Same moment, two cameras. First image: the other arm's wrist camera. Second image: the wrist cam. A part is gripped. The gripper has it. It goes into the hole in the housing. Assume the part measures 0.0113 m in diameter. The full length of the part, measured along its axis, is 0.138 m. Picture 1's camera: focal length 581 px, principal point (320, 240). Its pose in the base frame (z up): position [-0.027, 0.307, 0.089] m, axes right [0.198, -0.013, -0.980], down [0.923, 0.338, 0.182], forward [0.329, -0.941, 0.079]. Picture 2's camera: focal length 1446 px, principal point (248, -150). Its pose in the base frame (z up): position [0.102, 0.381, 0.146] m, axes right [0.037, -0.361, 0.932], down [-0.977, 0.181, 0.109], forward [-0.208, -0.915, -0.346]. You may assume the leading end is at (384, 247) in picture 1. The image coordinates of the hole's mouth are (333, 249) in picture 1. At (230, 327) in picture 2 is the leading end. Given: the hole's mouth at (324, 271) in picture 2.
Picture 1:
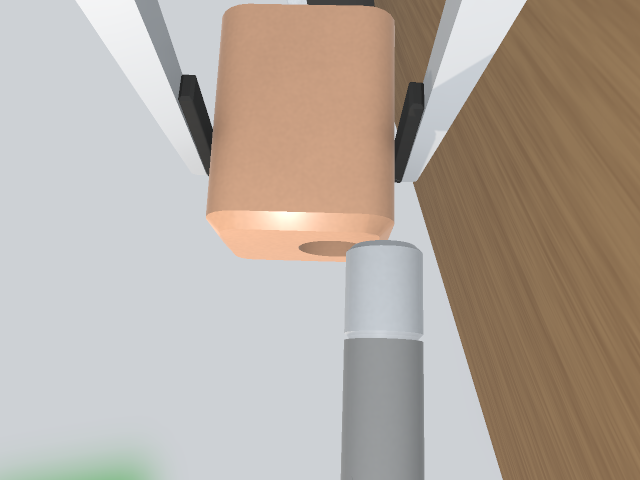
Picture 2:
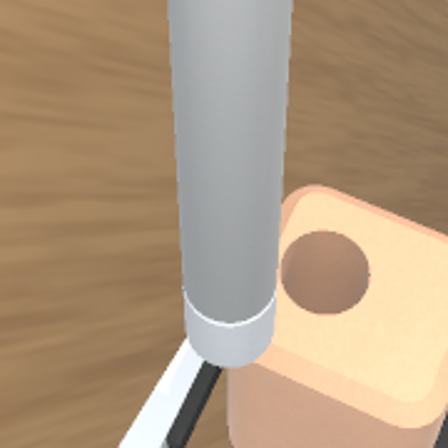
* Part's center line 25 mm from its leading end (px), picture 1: (382, 422)
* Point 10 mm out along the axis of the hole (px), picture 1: (331, 306)
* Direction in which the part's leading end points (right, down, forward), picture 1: [0.03, -0.97, 0.24]
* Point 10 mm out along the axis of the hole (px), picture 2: (328, 236)
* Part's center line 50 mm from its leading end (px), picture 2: (230, 115)
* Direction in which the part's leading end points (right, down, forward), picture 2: [-0.01, 0.67, 0.74]
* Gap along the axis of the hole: 2.6 mm
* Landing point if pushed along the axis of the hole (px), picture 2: (230, 335)
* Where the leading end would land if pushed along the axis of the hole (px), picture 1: (384, 230)

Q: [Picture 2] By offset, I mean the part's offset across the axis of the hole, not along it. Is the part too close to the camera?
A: Yes.

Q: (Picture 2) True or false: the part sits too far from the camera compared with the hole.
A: False
